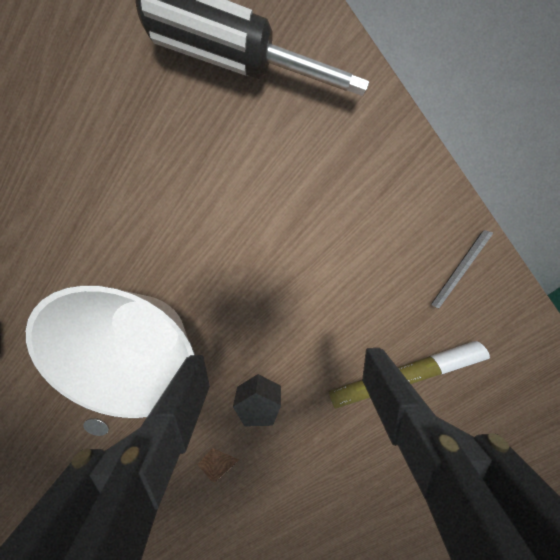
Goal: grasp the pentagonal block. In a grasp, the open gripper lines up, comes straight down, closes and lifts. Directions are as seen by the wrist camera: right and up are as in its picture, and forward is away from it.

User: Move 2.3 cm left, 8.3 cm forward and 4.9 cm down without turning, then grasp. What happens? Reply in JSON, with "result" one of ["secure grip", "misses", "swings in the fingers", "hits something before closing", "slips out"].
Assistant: {"result": "slips out"}

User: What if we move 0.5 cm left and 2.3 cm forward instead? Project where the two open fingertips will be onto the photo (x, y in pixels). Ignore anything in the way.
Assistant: [211, 355] and [342, 350]

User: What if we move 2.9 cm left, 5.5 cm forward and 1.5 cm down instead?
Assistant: [194, 359] and [299, 355]

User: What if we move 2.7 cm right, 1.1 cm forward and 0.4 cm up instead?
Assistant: [259, 356] and [402, 351]
